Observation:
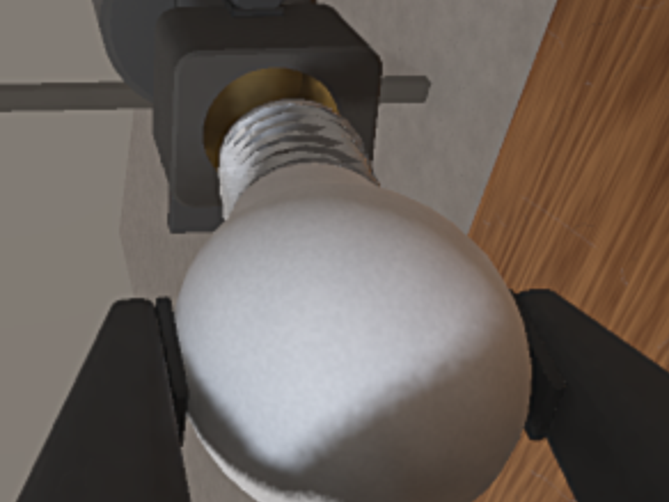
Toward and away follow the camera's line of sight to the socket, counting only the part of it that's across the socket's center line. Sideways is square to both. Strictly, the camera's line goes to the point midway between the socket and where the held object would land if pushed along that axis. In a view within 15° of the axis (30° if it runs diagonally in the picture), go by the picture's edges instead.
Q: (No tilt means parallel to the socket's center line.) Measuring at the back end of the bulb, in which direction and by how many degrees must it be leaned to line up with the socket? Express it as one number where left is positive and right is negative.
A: -6.9°

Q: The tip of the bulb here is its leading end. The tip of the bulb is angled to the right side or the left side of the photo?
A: It is angled to the right side.

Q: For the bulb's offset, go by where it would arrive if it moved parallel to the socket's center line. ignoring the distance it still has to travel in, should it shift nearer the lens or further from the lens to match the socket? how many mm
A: further from the lens, 3 mm
